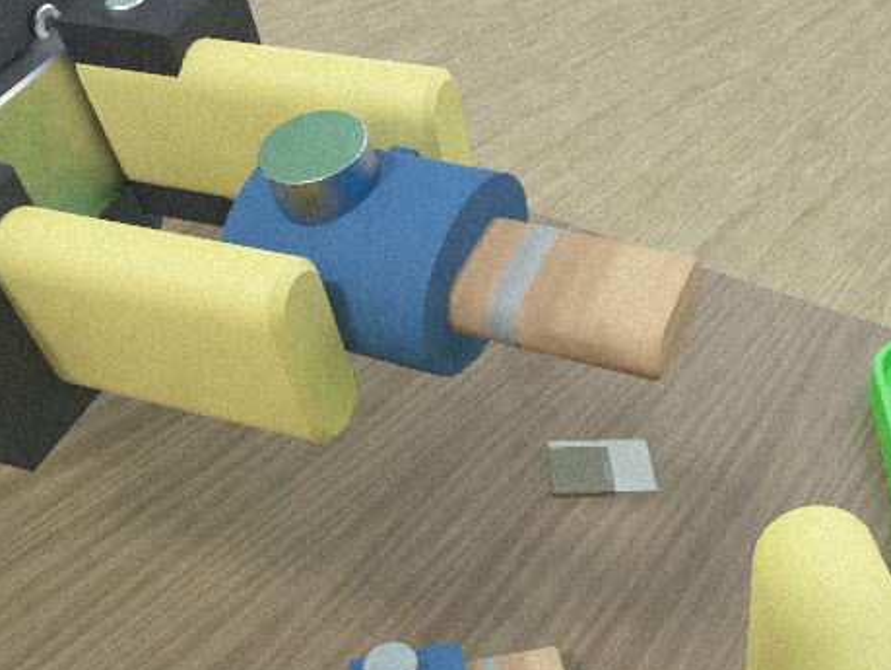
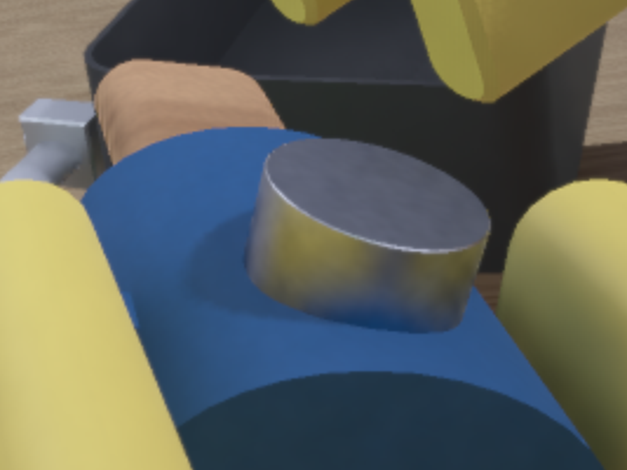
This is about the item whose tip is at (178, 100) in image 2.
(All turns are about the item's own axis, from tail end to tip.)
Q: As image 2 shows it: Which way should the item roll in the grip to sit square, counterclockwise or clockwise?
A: Counterclockwise
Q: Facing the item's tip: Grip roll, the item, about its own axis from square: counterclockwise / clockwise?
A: Counterclockwise
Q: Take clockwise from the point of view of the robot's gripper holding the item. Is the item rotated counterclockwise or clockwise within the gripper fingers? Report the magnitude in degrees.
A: Clockwise, 4.5°
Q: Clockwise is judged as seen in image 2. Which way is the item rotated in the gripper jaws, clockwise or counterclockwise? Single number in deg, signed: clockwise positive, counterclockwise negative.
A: 4.5
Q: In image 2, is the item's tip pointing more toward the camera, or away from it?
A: Away
